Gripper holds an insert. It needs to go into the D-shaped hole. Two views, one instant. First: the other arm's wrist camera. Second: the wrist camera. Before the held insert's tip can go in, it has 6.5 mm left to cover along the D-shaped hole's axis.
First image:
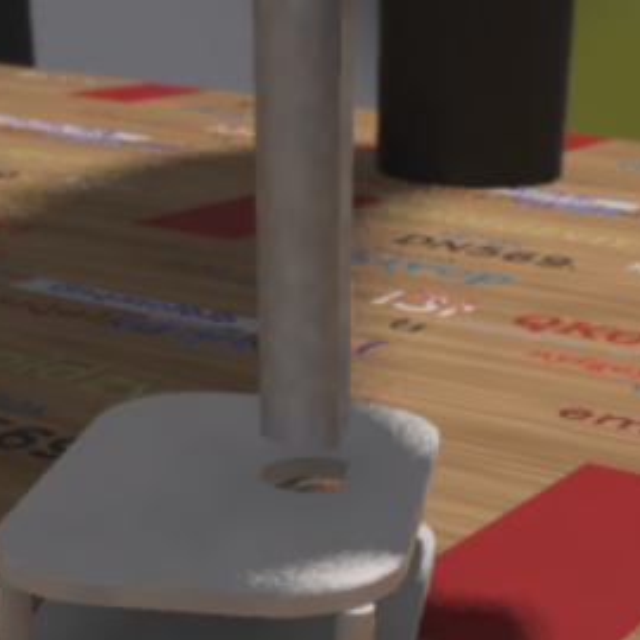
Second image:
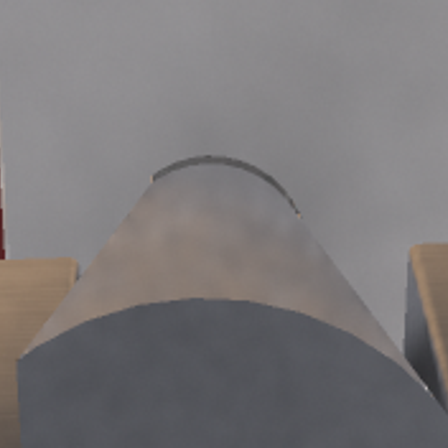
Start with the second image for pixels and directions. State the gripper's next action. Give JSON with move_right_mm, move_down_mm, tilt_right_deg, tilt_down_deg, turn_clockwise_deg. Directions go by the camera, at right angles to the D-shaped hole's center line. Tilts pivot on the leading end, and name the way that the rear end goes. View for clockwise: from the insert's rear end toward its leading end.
{"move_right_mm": 0.0, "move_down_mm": -0.1, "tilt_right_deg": 0, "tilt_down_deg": 0, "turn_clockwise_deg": 0}
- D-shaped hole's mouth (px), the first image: (313, 474)
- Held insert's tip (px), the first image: (313, 431)
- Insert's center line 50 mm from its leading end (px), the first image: (313, 60)
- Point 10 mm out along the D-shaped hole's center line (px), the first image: (313, 408)
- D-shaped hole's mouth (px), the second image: (211, 253)
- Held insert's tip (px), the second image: (210, 263)
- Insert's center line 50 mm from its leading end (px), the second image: (209, 374)
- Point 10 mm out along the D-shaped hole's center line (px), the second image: (211, 265)
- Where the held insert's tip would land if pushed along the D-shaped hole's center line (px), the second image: (210, 254)
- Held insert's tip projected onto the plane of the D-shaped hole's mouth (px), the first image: (313, 474)
